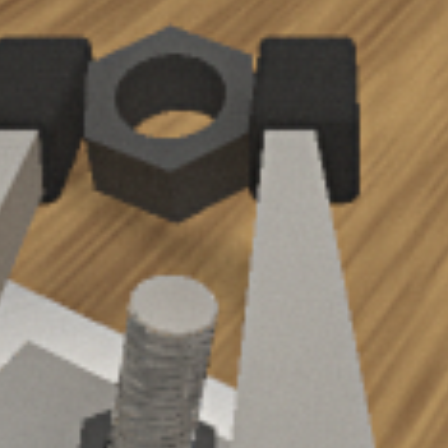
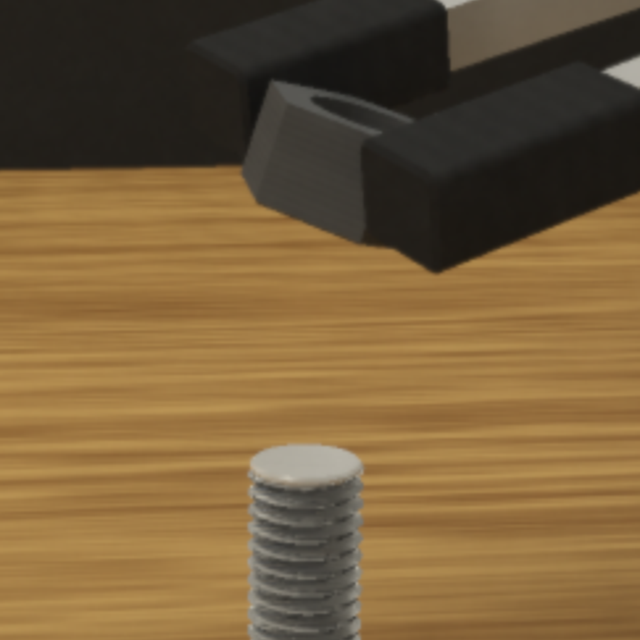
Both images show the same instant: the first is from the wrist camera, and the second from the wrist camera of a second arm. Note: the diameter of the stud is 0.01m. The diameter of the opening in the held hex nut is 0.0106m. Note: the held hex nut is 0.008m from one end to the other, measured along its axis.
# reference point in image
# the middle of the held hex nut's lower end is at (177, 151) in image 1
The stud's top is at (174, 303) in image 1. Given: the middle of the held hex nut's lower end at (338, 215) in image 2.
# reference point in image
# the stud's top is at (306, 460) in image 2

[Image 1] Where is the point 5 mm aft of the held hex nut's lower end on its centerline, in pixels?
(173, 118)
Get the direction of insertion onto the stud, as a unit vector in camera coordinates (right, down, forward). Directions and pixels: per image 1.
[-0.18, 0.81, 0.56]
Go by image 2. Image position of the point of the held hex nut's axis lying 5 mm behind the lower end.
(358, 159)
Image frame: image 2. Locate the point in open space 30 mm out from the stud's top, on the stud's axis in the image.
(310, 111)
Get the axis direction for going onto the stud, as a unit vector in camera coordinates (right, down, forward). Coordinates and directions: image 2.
[0.00, 0.97, 0.24]
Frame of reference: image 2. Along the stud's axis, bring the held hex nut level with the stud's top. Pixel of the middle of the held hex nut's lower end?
(334, 465)
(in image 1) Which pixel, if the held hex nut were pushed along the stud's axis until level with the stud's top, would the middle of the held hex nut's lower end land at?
(152, 308)
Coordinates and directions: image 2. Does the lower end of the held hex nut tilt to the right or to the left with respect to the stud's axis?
Left
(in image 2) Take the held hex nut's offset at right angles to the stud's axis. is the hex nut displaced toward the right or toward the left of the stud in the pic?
toward the right
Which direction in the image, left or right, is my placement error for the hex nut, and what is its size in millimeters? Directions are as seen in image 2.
Right, 2 mm
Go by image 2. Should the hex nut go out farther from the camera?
Yes
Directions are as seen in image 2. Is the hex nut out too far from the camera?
No
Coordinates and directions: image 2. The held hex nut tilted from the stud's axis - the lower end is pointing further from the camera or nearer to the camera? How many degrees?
0°
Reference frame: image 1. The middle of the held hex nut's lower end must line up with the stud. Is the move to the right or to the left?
Right
